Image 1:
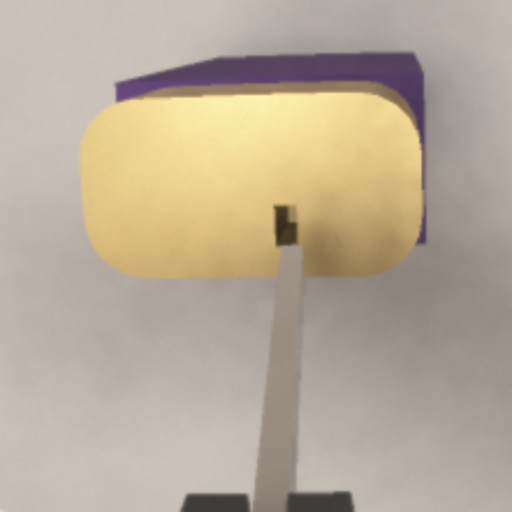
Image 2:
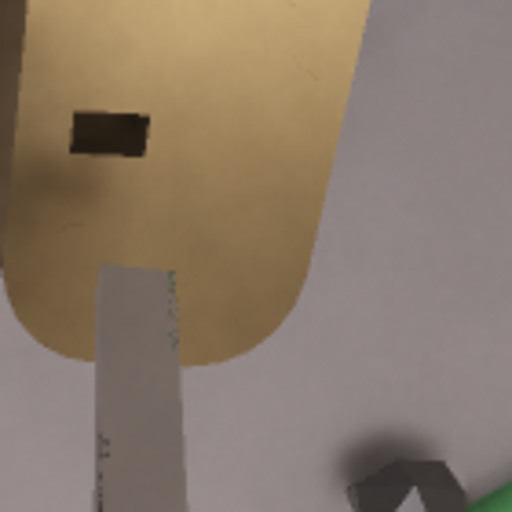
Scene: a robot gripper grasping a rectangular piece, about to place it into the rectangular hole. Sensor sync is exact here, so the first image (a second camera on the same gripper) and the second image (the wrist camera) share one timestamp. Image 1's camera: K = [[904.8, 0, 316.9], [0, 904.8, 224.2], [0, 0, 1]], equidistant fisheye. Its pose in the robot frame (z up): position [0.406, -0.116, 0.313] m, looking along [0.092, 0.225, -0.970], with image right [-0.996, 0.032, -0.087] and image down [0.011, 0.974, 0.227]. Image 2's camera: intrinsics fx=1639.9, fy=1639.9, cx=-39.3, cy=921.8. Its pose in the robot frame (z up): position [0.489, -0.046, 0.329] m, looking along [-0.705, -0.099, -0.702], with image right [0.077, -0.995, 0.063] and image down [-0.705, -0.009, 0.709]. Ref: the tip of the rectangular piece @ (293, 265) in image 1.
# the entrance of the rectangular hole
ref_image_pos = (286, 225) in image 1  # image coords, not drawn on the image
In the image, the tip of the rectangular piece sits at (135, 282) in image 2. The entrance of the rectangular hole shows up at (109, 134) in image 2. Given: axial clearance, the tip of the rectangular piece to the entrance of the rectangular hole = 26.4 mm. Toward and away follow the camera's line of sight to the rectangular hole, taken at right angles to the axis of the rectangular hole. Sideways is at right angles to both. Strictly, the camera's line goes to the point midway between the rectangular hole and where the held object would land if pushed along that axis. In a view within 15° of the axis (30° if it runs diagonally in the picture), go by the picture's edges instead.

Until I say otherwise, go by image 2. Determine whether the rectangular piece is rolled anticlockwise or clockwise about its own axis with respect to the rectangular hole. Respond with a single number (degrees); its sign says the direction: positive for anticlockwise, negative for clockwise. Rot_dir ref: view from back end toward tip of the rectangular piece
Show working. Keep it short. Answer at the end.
Across its tip, its midline runs from (98, 279) to (171, 286)
Matched to the rectangular hole, that would run from (98, 279) to (171, 286)
So it's rolled about 0°
Final answer: 0
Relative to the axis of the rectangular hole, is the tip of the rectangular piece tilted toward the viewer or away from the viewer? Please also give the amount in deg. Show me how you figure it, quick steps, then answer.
Tip at (135, 282)
30 mm back along its center line: (139, 462)
If it were straight, that would be at (184, 439)
The difference has a component of 6.3 px away from the viewer
At about 10.51 px/mm, that's 6.3 / 10.51 = 0.6 mm
Its back end leans asin(0.6 / 30) = 1° that way, so its tip points toward the viewer
Final answer: 1° toward
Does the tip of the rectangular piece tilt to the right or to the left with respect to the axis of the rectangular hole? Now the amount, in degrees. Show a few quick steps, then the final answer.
Tip at (135, 282)
30 mm back along its center line: (139, 462)
If it were straight, that would be at (184, 439)
The difference has a component of 50.9 px to the left
At about 12.22 px/mm, that's 50.9 / 12.22 = 4.2 mm
Its back end leans asin(4.2 / 30) = 8° that way, so its tip points to the right
Final answer: 8° right
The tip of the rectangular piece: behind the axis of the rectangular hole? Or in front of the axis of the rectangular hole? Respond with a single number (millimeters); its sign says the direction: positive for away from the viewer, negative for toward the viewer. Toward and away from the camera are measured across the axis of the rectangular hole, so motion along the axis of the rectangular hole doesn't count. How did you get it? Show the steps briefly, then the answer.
Image 2: tip at (135, 282), rectangular hole at (109, 134)
Image 1: tip at (293, 265), rectangular hole at (286, 225)
Let g be the gap along the axis, d the offset away from image 2's camera, and s the offset to the right in image 2
s ≈ -2.2 mm
In image 2 it looks 13.0 mm out along the axis: 0.36 g + 0.93 d + 0.01 s = 13.0
In image 1 it looks 5.0 mm out along the axis: 0.26 g - 0.8 d - 0.54 s = 5.0
Solving: g = 26.4 mm, d = 3.8 mm
Final answer: 3.8
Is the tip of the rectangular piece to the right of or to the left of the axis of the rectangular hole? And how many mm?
2.2 mm left
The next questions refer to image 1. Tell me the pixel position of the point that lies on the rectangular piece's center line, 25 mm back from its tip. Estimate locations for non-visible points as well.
(287, 336)
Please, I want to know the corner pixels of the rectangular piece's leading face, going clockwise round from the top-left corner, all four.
(281, 244), (302, 244), (304, 285), (283, 286)
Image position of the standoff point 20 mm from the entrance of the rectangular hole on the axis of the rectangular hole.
(271, 253)
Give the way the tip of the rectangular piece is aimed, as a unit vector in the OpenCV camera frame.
[0.00, -0.34, 0.94]
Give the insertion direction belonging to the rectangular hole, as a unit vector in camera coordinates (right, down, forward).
[0.09, -0.23, 0.97]
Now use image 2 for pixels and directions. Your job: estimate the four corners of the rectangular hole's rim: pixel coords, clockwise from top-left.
(74, 110), (150, 114), (144, 157), (69, 153)
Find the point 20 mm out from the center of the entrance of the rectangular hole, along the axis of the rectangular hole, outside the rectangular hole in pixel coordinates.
(136, 210)
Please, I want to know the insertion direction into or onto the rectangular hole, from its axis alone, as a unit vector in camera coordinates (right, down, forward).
[-0.06, -0.71, 0.70]
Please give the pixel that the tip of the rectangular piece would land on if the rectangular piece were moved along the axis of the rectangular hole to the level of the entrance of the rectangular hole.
(101, 175)
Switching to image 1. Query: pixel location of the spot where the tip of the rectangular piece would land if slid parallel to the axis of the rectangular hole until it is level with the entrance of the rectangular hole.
(309, 227)
